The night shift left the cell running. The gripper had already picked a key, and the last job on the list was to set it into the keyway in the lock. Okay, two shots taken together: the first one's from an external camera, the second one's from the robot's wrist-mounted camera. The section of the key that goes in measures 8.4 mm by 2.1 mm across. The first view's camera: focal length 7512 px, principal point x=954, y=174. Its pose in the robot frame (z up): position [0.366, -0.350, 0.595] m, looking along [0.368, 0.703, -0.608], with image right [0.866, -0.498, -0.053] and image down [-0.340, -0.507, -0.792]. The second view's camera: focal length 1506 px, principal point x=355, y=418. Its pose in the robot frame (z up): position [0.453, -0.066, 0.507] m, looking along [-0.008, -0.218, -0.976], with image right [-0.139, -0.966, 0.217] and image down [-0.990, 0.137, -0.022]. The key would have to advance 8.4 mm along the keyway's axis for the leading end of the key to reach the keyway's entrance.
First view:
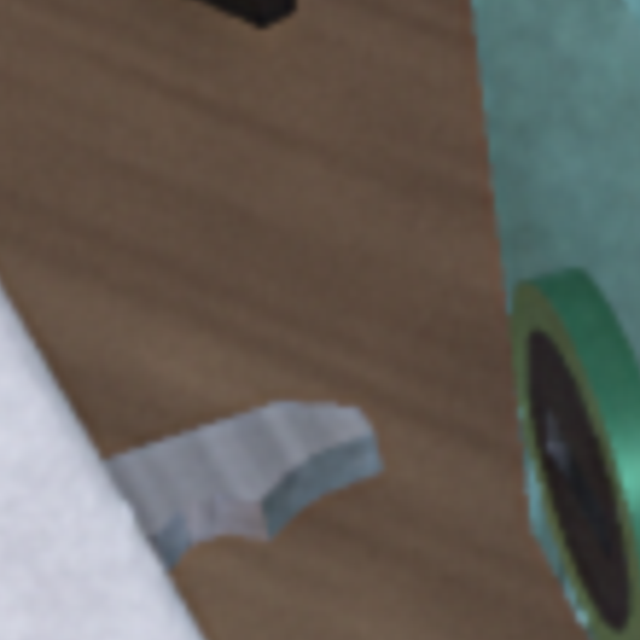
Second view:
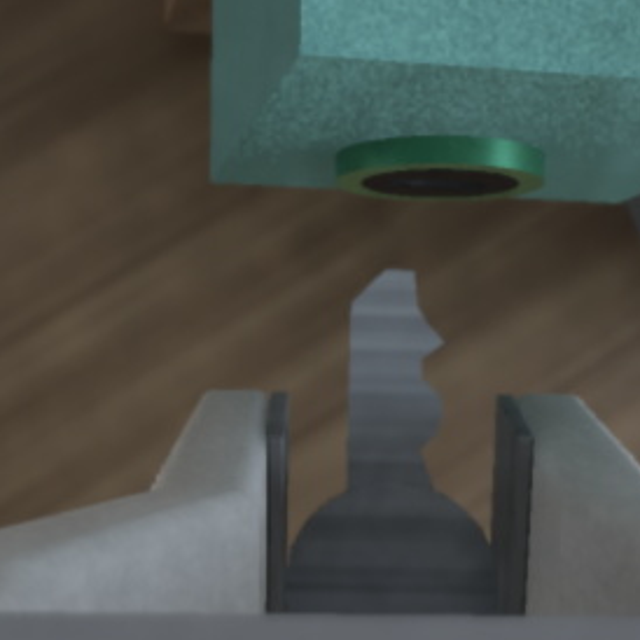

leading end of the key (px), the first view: x=370, y=438
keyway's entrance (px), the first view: x=577, y=481
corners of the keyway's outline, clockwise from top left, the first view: x=543, y=399, x=607, y=516, x=612, y=563, x=548, y=446
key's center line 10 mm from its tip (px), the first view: x=162, y=508
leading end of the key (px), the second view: x=399, y=270
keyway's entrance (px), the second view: x=439, y=183
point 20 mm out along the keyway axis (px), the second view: x=437, y=403
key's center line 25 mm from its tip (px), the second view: x=392, y=551
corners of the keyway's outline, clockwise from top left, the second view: x=387, y=183, x=394, y=178, x=492, y=183, x=483, y=188
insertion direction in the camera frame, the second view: [0.01, -1.00, 0.03]
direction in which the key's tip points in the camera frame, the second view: [0.02, -1.00, -0.04]
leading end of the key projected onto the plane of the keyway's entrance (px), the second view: x=400, y=177
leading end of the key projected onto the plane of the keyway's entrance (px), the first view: x=543, y=390
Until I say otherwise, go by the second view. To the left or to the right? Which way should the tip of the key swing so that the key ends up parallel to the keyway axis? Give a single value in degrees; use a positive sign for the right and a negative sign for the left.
-0.9
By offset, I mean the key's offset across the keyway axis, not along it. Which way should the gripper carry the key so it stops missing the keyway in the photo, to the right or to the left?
It should carry it to the right.
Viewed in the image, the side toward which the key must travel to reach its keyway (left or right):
Right
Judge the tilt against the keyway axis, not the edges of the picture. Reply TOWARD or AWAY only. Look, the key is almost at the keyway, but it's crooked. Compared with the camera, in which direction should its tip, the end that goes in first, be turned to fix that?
AWAY
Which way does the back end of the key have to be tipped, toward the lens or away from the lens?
Toward the lens
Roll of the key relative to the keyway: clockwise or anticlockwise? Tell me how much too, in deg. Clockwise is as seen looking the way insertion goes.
anticlockwise, 11.0 degrees
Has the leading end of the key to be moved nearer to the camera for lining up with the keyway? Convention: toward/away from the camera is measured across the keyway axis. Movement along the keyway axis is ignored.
no
